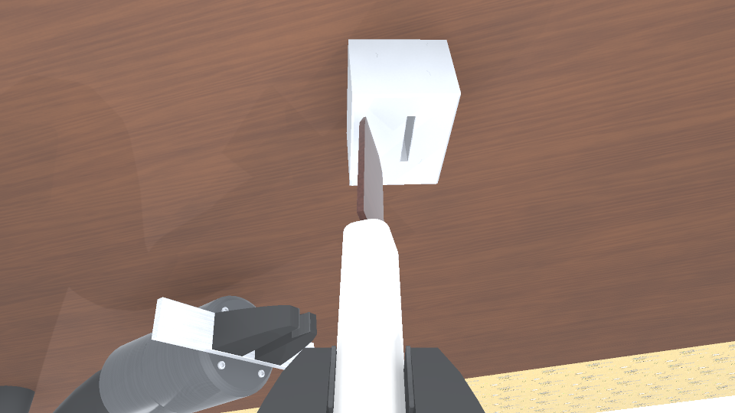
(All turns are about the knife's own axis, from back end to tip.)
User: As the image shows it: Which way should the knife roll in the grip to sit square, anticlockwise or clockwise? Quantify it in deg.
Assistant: Clockwise, 15°
